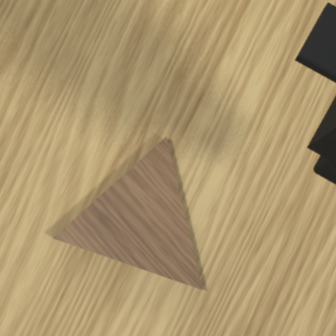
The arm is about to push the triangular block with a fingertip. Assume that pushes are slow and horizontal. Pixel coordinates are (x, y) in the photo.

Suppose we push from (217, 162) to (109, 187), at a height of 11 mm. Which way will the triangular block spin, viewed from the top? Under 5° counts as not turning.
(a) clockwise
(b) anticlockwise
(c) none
b
